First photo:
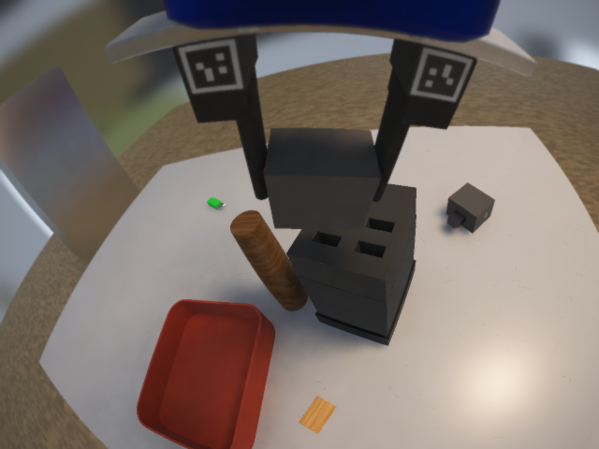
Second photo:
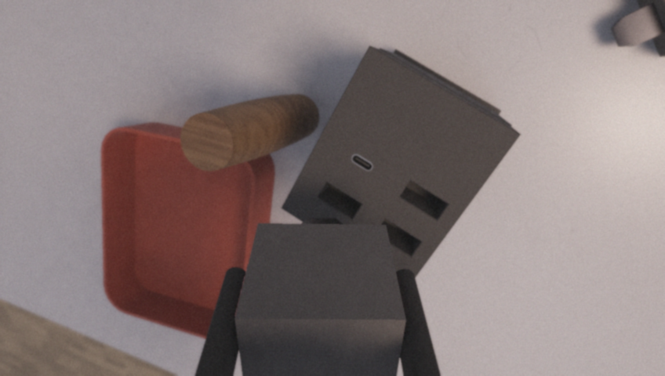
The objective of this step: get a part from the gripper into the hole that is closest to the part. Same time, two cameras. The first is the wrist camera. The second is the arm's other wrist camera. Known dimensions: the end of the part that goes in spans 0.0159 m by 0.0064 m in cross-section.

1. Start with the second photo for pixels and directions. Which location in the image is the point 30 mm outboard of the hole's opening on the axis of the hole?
[318, 224]

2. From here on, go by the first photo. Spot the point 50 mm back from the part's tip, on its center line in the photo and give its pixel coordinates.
[321, 166]

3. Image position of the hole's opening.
[326, 238]

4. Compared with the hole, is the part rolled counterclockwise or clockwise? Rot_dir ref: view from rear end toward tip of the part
Counterclockwise

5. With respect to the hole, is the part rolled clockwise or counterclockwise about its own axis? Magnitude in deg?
Counterclockwise, 26 degrees

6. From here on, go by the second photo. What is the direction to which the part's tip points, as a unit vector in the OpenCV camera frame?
[-0.02, -0.50, 0.87]

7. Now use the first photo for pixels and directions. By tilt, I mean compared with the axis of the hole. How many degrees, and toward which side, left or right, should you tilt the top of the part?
12 degrees, left

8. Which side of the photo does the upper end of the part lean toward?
The right.

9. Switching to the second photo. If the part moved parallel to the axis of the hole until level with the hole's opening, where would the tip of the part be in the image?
[333, 208]

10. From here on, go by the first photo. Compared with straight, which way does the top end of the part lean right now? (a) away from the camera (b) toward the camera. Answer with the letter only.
b

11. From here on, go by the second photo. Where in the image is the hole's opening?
[339, 200]

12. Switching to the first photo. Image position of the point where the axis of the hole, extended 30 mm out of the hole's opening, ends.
[314, 204]

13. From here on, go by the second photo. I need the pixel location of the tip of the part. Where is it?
[322, 222]

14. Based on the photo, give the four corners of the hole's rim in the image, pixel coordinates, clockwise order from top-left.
[326, 182], [361, 204], [352, 219], [317, 197]

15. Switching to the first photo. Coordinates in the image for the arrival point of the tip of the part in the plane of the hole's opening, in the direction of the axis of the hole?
[323, 243]

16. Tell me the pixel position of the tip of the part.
[316, 224]

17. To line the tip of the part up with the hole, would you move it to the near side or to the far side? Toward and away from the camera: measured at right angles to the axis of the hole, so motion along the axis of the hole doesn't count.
Far side

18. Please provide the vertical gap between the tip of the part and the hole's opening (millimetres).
17.9 mm

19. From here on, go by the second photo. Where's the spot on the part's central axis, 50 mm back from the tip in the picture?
[320, 324]

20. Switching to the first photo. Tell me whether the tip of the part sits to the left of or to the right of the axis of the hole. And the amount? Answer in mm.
Left, 3.0 mm

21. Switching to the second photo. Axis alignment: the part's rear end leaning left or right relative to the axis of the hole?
Right

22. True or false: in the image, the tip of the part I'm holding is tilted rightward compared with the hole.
False

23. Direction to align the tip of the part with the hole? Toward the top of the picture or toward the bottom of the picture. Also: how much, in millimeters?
Up, 3.8 mm
